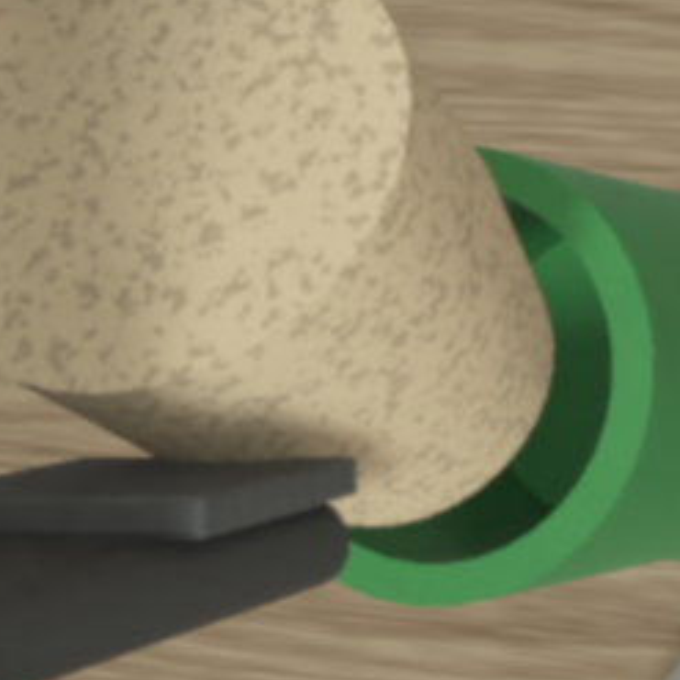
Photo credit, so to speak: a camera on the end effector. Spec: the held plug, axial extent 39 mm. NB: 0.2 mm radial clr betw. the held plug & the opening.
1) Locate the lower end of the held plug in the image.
[399, 372]
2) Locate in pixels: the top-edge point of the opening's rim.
[443, 184]
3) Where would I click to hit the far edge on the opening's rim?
[265, 371]
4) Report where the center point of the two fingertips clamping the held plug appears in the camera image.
[213, 203]
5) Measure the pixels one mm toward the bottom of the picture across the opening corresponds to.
12.4
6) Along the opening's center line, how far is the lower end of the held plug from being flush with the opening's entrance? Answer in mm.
6.0 mm
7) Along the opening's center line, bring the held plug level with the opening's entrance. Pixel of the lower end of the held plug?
[436, 372]
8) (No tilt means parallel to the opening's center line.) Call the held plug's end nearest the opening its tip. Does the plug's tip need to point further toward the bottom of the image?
No
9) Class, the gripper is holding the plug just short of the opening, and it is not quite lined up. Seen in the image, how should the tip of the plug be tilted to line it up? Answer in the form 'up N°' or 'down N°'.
up 20°
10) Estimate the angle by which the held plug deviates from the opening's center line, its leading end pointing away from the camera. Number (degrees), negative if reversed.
5
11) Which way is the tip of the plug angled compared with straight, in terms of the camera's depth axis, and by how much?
Away from the camera, 5°
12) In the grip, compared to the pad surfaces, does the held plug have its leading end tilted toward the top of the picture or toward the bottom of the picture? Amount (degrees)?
down, 26°
